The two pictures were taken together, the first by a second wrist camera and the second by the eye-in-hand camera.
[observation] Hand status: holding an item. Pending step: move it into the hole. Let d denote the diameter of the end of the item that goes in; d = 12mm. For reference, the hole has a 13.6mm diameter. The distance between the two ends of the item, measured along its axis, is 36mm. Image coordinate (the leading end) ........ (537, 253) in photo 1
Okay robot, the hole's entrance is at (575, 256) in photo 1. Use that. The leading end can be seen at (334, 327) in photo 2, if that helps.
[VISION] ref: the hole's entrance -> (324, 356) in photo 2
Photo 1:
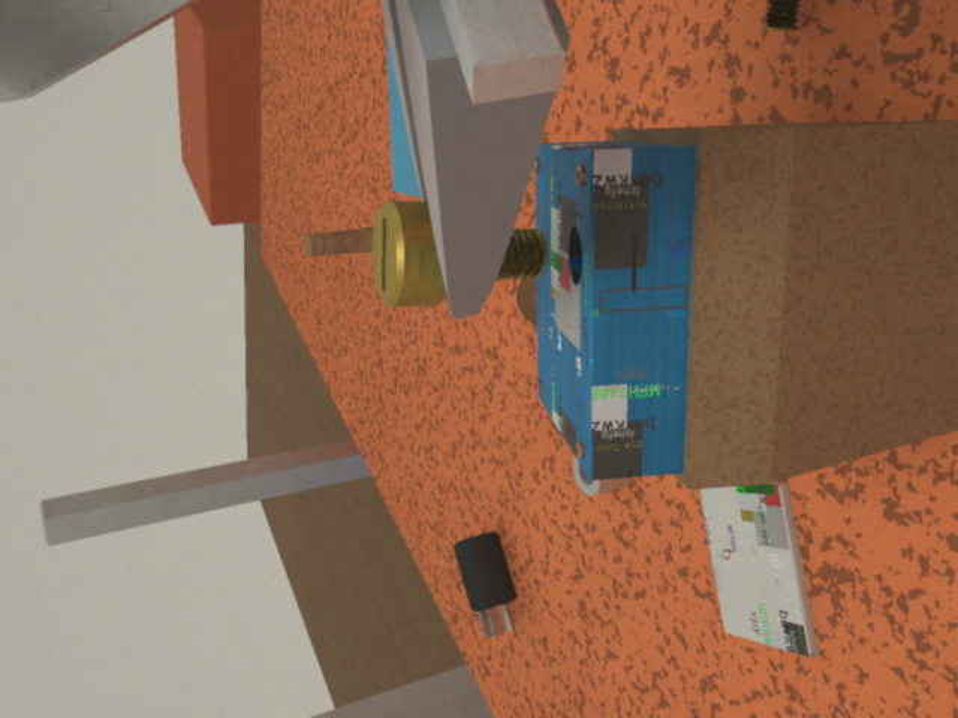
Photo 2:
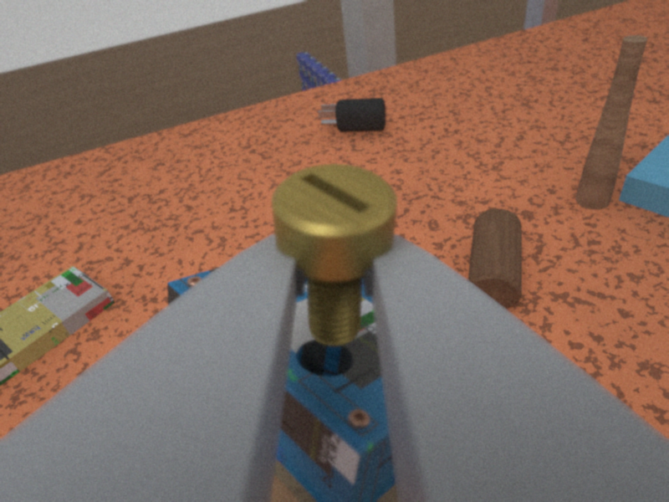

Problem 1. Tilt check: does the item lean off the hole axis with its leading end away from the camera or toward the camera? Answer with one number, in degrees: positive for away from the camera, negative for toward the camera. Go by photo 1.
+15
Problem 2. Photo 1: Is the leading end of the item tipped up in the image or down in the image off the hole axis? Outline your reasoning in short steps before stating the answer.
Leading end at (537, 253)
30 mm back along its center line: (412, 254)
If it were straight, that would be at (406, 260)
The difference has a component of 5.3 px up in the image
At about 4.54 px/mm, that's 5.3 / 4.54 = 1.2 mm
Its rear end leans asin(1.2 / 30) = 2° that way, so its leading end points down in the image
Answer: down
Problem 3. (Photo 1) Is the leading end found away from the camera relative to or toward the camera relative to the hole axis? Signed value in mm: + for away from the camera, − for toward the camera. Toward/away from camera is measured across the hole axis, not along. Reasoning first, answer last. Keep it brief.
Photo 1: leading end at (537, 253), hole at (575, 256)
Photo 2: leading end at (334, 327), hole at (324, 356)
Let g be the gap along the axis, d the offset away from photo 1's camera, and s the offset downward in photo 1
s ≈ -1.0 mm
In photo 1 it looks 8.6 mm out along the axis: 0.97 g + 0.23 d = 8.6
In photo 2 it looks 1.2 mm across the axis (right is positive): 0.53 d - 0.85 s = 1.2
Solving: g = 8.7 mm, d = 0.7 mm
Answer: +0.7
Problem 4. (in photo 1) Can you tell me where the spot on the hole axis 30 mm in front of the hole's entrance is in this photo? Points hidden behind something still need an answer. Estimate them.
(445, 262)
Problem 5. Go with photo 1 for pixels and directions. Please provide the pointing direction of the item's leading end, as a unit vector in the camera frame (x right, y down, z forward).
[0.93, -0.05, 0.36]
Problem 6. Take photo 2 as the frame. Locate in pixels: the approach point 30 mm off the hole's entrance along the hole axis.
(341, 243)
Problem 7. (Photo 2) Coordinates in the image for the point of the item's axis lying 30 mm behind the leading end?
(334, 220)
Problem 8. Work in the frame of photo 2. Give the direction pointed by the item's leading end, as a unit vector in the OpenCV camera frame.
[0.00, 0.77, 0.64]
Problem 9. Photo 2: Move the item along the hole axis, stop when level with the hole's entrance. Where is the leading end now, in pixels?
(329, 357)
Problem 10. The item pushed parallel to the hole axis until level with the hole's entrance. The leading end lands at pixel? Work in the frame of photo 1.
(574, 252)
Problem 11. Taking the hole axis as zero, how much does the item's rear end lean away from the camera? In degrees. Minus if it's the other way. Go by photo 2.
-14
